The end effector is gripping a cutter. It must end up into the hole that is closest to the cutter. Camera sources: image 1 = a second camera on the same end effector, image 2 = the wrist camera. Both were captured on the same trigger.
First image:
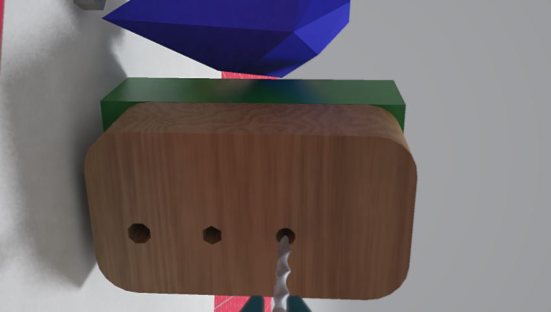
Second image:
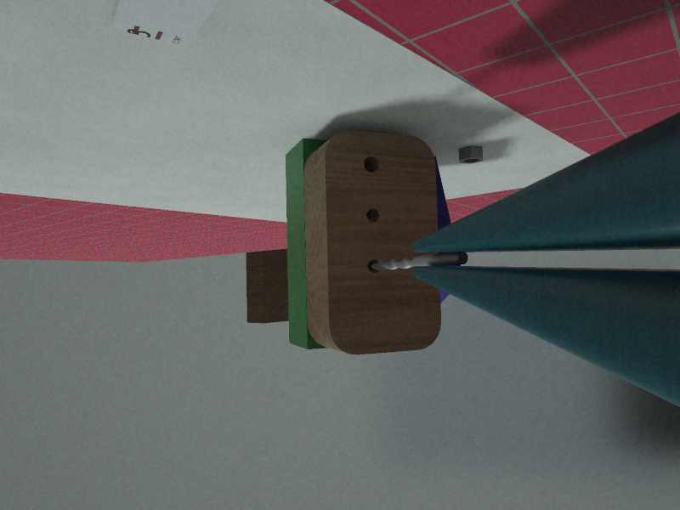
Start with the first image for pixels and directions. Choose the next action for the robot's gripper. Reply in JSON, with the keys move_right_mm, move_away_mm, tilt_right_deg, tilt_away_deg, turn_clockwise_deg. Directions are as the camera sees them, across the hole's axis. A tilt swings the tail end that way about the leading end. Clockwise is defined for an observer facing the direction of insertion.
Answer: {"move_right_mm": 0.0, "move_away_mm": -0.3, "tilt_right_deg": 0, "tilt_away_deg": 0, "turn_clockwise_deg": 0}
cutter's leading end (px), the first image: [285, 241]
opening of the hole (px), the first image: [285, 237]
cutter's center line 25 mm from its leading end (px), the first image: [280, 305]
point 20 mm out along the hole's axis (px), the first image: [281, 285]
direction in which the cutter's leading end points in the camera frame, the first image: [0.05, -0.37, 0.93]
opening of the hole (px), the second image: [374, 266]
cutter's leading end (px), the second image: [375, 266]
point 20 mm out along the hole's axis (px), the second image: [402, 263]
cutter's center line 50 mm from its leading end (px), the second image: [462, 257]
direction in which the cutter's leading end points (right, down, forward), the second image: [-0.36, 0.05, 0.93]
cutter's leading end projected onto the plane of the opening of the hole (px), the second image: [373, 266]
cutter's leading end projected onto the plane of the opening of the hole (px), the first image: [285, 238]
